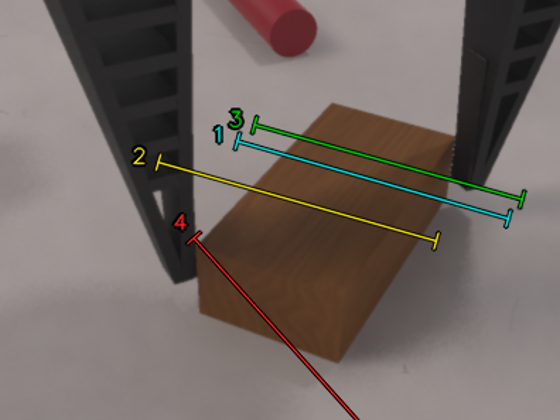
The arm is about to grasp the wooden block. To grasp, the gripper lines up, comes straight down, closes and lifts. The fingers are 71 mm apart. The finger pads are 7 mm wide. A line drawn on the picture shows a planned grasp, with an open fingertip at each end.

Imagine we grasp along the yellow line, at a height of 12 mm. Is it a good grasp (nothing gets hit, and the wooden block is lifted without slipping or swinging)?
Yes.
